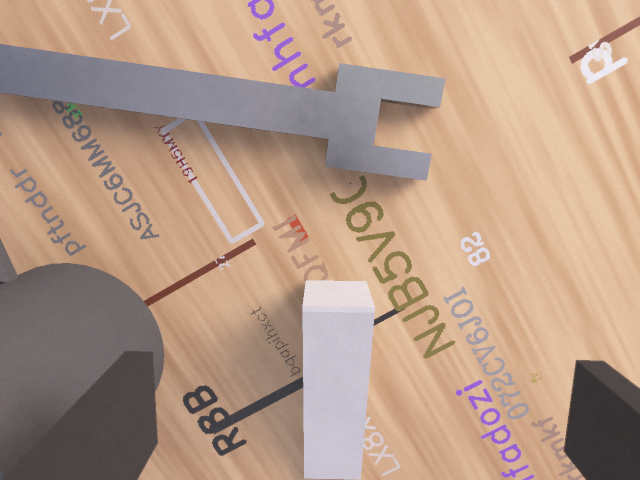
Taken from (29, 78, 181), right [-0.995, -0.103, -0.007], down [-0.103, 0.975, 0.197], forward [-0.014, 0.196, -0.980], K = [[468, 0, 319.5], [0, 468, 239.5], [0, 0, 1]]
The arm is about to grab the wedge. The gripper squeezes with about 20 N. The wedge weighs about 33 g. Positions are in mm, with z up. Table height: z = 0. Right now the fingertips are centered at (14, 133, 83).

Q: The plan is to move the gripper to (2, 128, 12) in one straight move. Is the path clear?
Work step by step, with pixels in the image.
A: Path of the gripper's tip: (361, 399) to (379, 289)
Height above the table: 83 mm to 12 mm
Nothing is in the way.
Answer: Yes
